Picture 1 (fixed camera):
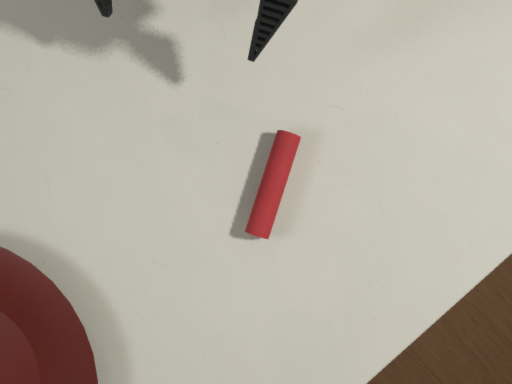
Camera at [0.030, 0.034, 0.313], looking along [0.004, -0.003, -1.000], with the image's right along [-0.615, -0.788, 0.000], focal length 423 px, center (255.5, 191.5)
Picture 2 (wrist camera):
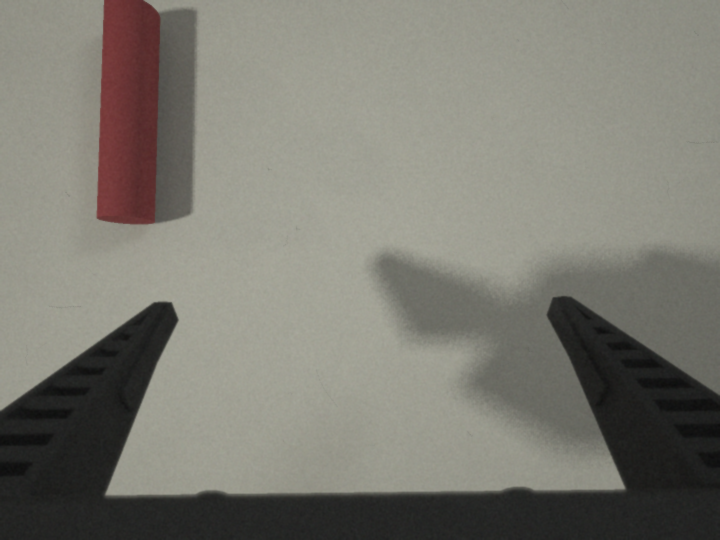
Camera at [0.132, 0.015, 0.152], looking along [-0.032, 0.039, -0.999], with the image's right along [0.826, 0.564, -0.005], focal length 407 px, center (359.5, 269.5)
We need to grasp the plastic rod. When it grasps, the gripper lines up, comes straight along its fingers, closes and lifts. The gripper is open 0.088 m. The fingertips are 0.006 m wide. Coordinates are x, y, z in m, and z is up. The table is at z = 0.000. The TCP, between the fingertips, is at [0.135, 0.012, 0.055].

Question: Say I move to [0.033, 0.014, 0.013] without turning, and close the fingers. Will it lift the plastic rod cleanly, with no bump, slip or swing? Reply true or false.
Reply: true

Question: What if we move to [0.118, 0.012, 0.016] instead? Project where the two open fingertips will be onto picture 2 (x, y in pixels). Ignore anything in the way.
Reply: [188, 276] and [452, 272]

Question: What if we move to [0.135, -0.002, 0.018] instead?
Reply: [204, 338] and [474, 335]

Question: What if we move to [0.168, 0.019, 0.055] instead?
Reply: [309, 365] and [686, 360]

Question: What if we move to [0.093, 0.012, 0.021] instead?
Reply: [122, 233] and [393, 229]
